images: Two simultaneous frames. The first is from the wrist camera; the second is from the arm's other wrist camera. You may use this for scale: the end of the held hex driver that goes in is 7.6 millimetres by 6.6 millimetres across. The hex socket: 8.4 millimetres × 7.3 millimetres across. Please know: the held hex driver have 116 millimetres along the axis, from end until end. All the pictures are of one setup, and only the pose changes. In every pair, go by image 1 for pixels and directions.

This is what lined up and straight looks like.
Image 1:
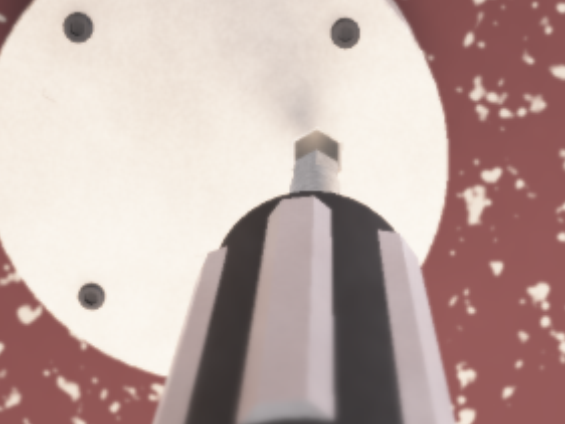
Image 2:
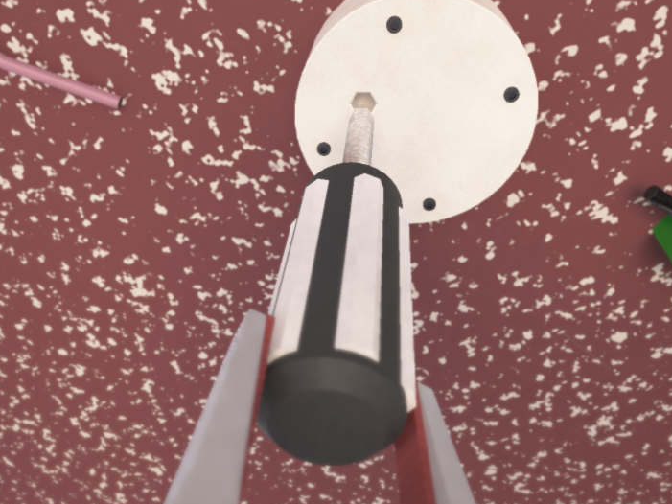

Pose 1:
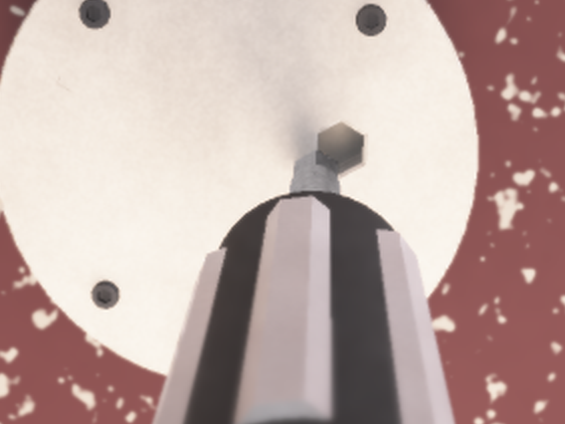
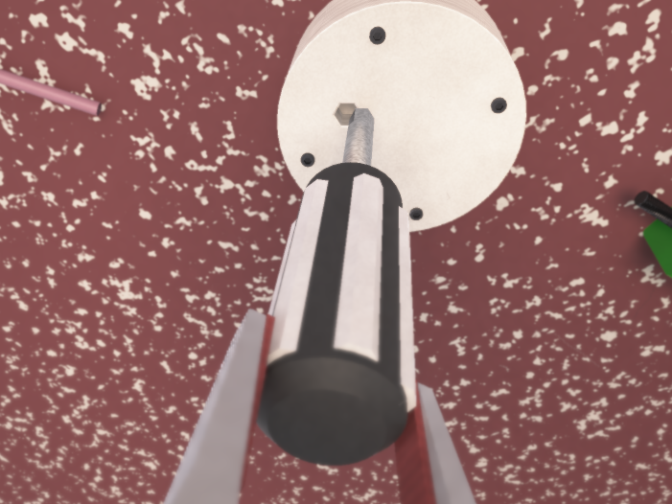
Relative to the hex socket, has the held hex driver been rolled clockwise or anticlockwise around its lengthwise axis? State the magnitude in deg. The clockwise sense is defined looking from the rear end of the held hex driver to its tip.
Anticlockwise, 1°
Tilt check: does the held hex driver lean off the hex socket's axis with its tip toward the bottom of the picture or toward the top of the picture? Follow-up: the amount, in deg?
Up, 2°
